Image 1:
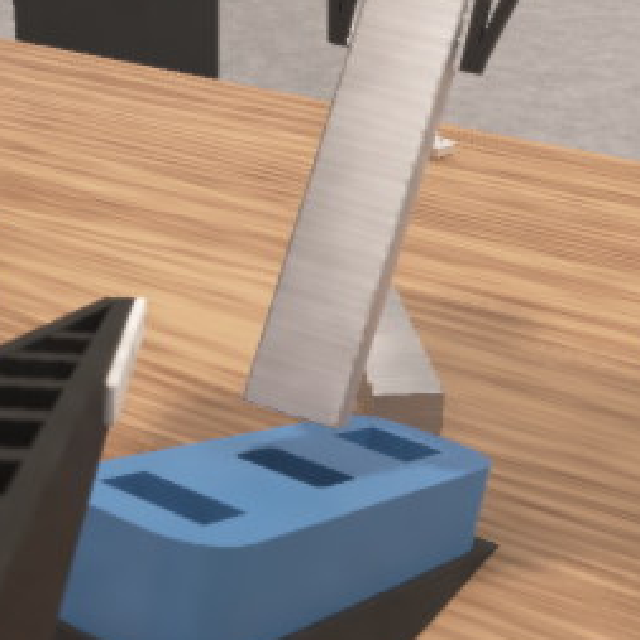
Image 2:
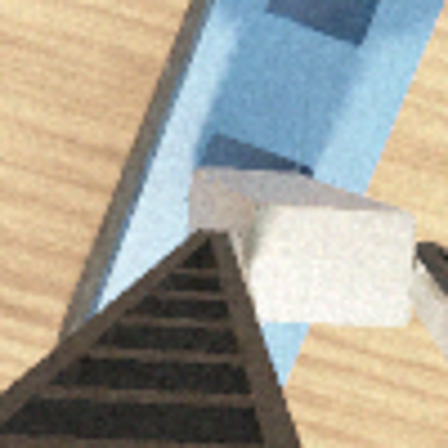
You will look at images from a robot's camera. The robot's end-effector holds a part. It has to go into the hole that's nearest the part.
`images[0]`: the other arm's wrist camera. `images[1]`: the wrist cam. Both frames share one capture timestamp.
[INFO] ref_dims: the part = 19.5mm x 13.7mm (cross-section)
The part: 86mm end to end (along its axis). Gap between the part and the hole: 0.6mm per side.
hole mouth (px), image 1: (295, 466)
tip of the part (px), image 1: (295, 413)
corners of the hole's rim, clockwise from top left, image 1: (232, 454), (272, 446), (357, 478), (320, 489)
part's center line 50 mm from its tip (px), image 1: (369, 169)
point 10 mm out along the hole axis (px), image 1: (305, 418)
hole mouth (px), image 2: (250, 186)
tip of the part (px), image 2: (242, 207)
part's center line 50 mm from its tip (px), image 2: (285, 235)
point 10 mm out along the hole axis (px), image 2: (254, 198)
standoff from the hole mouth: 11.0 mm
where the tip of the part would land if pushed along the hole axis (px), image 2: (238, 194)
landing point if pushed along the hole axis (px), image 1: (283, 465)
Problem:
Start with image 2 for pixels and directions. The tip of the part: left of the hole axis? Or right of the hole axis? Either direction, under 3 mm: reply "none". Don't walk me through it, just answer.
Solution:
none
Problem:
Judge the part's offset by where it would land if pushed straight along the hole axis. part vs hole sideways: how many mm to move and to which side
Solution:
2.1 mm, right
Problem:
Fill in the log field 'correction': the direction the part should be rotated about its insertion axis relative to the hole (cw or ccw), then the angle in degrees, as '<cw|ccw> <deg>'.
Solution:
cw 17
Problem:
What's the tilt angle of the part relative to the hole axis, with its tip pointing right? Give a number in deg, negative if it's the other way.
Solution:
-3
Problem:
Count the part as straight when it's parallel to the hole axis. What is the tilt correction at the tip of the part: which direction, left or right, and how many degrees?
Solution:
Right, 3°
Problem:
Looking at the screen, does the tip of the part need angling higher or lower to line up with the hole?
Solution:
Higher
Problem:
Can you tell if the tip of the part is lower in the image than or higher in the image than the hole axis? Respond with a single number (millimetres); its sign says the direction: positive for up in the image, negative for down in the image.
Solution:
-1.5
